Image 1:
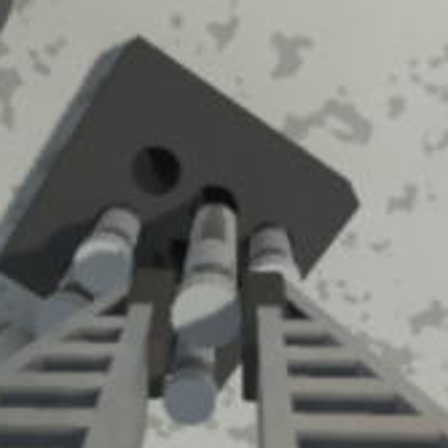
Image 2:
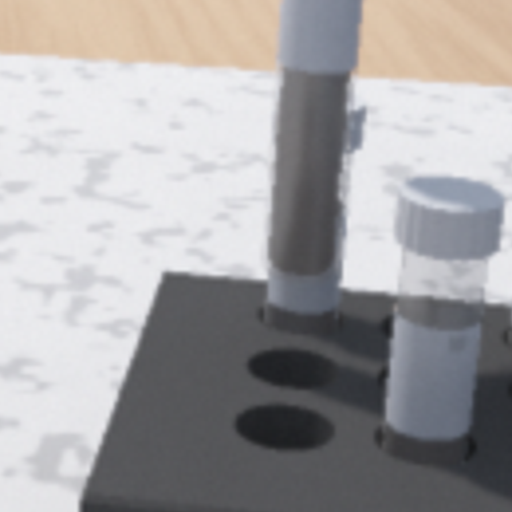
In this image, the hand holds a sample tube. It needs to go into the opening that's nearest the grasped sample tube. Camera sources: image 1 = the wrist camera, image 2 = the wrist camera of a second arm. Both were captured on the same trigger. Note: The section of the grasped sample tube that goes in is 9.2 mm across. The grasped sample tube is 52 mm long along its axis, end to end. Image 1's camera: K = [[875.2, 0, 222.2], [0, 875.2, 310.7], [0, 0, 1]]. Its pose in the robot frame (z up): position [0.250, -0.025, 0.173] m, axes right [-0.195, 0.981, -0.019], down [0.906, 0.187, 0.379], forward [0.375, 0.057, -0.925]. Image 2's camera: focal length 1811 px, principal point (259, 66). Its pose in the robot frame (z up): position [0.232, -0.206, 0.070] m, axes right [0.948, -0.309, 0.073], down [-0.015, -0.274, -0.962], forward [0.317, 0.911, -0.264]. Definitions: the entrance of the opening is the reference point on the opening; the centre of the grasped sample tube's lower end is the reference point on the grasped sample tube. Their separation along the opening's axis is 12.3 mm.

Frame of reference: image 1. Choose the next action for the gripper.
It's lined up and straight, so guide it straight in.
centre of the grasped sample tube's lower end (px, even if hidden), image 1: (214, 224)
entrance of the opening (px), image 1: (213, 208)
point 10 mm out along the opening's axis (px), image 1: (212, 221)
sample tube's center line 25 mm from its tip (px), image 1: (211, 261)
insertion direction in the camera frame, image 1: [0.02, -0.38, 0.93]
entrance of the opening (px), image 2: (293, 368)
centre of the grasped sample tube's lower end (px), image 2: (299, 270)
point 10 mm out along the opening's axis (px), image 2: (300, 290)
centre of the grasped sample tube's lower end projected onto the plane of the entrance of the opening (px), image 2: (291, 366)
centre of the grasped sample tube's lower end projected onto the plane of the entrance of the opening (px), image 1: (216, 208)
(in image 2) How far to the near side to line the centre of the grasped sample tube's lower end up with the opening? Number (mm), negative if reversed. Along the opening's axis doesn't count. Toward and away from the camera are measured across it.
0.5
